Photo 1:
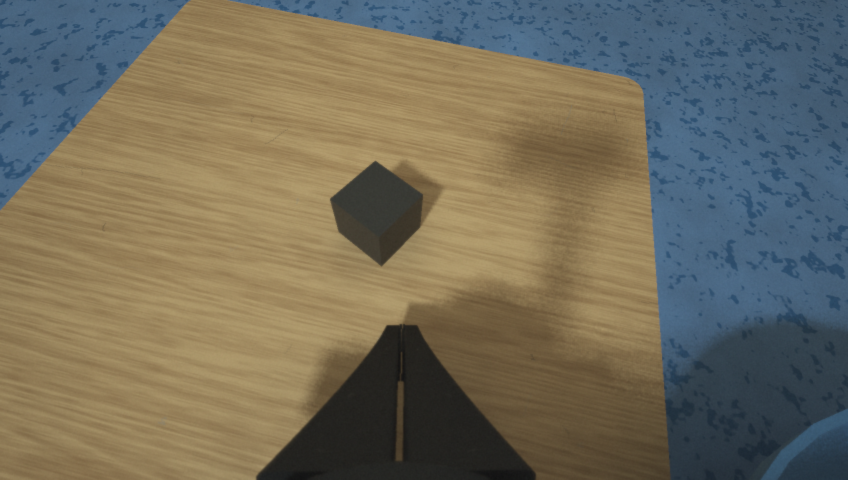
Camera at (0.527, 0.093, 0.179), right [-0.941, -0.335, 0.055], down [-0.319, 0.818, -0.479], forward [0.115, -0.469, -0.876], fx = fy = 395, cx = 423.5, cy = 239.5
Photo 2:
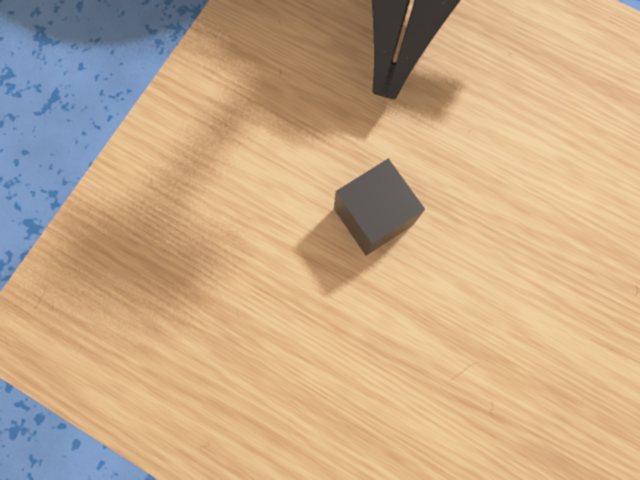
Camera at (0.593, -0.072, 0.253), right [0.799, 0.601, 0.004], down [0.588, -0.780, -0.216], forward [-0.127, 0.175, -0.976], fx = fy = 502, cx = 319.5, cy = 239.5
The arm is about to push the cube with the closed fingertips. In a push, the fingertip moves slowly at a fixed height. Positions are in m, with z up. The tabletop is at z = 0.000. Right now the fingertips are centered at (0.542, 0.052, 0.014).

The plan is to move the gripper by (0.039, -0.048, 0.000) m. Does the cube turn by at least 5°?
Yes

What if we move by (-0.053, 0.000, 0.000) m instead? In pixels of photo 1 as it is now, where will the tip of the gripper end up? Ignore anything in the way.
(524, 384)

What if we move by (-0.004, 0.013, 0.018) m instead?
(399, 361)

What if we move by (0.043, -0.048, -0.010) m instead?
(357, 226)
